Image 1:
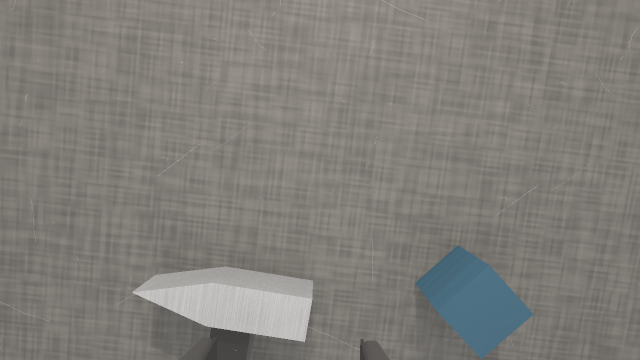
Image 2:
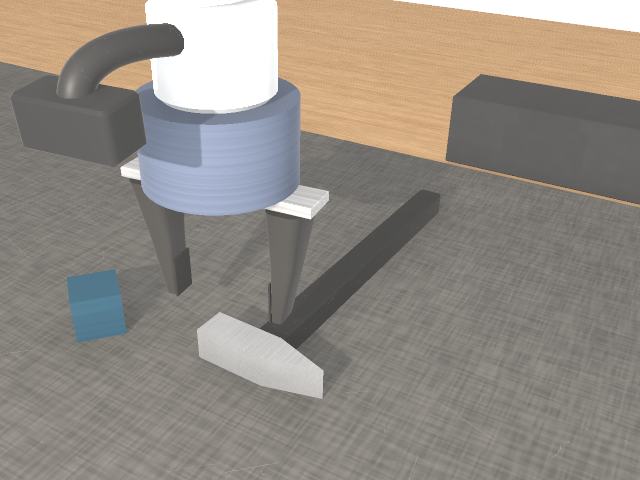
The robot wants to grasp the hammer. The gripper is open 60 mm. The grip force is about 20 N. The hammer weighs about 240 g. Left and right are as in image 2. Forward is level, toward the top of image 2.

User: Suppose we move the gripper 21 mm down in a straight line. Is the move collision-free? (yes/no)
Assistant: no
